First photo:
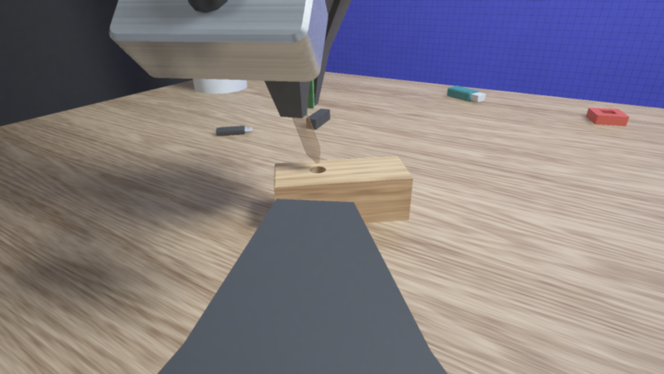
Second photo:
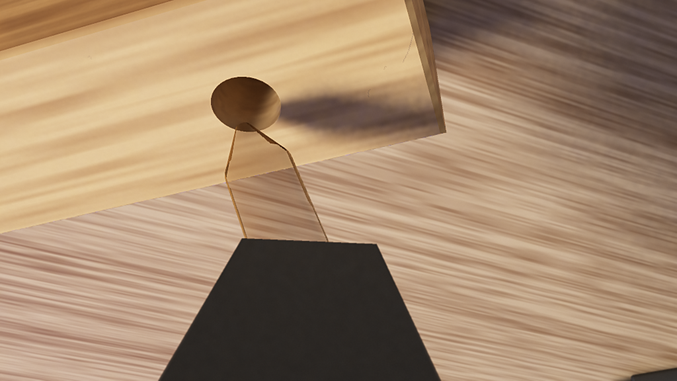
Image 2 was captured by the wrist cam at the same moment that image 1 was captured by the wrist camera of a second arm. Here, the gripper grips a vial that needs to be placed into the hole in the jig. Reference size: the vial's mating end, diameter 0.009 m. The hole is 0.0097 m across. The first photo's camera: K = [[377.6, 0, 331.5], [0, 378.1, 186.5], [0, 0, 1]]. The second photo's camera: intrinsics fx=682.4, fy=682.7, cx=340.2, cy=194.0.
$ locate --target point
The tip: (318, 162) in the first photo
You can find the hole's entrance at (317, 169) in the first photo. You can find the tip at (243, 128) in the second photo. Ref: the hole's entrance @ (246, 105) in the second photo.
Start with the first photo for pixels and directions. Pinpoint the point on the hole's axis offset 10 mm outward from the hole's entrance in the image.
(317, 154)

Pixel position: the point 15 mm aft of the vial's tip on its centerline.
(308, 139)

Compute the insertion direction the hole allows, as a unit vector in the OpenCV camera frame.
[0.01, 0.88, 0.47]

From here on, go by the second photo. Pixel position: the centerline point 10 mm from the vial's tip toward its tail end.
(263, 180)

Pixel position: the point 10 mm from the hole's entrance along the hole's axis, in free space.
(238, 154)

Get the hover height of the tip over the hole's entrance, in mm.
4.1 mm

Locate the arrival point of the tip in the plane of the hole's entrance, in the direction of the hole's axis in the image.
(246, 109)

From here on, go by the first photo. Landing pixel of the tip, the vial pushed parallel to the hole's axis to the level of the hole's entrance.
(318, 169)

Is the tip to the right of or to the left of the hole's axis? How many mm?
right, 0.2 mm

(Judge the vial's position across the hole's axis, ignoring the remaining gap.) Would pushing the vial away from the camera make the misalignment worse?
Yes

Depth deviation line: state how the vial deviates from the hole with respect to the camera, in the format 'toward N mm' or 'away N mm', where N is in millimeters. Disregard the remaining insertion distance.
away 0.7 mm

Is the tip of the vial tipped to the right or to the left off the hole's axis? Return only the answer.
right

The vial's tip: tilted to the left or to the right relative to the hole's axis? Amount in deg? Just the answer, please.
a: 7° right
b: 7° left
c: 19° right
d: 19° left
c

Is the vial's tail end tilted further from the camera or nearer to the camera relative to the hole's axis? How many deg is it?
further, 7°

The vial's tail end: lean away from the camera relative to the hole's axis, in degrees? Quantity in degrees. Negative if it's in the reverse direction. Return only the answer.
7
